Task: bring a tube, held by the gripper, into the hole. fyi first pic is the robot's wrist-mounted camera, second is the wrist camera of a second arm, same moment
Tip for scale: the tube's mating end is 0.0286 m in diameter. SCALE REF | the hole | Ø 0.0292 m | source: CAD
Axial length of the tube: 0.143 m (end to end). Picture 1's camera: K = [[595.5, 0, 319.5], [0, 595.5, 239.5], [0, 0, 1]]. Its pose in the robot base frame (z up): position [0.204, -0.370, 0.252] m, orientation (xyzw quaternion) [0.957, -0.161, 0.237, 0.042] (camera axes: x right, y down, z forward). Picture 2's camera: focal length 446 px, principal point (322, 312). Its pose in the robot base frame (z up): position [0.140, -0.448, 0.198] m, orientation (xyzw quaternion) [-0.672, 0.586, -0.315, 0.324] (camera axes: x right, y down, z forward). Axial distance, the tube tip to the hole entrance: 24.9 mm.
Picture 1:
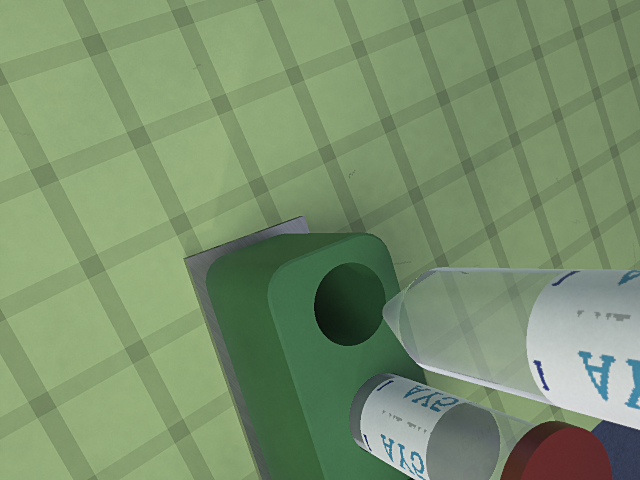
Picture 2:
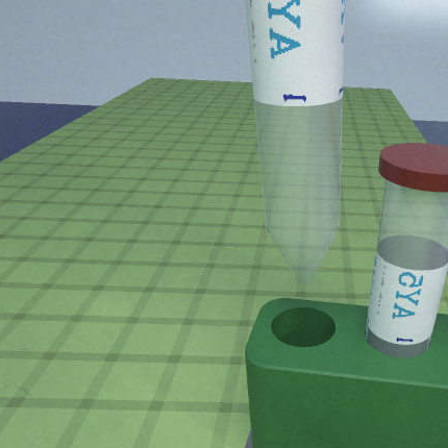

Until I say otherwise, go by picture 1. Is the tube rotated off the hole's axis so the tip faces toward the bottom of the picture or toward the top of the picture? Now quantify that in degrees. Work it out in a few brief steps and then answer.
Tip at (392, 312)
50 mm back along its center line: (506, 328)
If it were straight, that would be at (512, 335)
The difference has a component of 5.5 px toward the top of the picture
At about 4.23 px/mm, that's 5.5 / 4.23 = 1.3 mm
Its tail end leans asin(1.3 / 50) = 1° that way, so its tip points toward the bottom of the picture
Final answer: 1 degree down
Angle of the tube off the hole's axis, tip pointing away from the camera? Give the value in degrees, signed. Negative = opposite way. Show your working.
If it were straight, the tube would be seen about 35° from end-on
It's seen about 33° from end-on
Its tail end leans 35 - 33 = 2° nearer to the camera, so its tip points further from the camera
Final answer: 2
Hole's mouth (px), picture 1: (351, 304)
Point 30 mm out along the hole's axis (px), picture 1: (401, 314)
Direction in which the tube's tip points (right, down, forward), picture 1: [-0.43, 0.03, 0.90]
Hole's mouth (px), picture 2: (303, 326)
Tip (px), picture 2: (304, 279)
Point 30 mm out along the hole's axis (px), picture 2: (304, 268)
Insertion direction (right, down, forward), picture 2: [-0.04, 0.81, 0.59]
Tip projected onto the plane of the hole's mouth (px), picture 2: (303, 325)
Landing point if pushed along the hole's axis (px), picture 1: (351, 304)
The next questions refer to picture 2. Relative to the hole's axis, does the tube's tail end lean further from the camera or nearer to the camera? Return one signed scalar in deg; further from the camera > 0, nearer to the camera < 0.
-1
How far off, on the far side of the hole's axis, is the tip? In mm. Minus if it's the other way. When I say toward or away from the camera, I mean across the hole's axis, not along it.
0.1
